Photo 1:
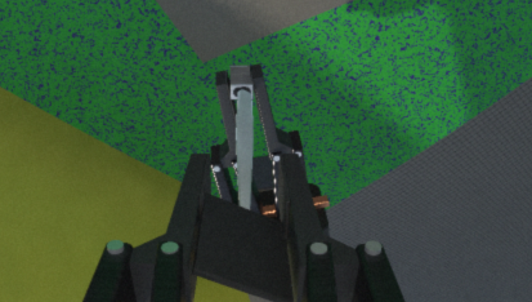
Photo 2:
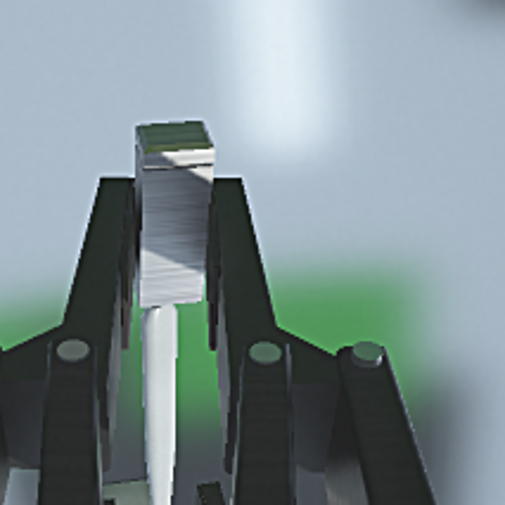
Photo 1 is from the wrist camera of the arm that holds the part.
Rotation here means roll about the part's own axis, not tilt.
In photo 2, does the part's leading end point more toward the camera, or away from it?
Toward
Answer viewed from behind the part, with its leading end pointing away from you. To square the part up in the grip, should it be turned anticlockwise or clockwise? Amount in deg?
25° anticlockwise
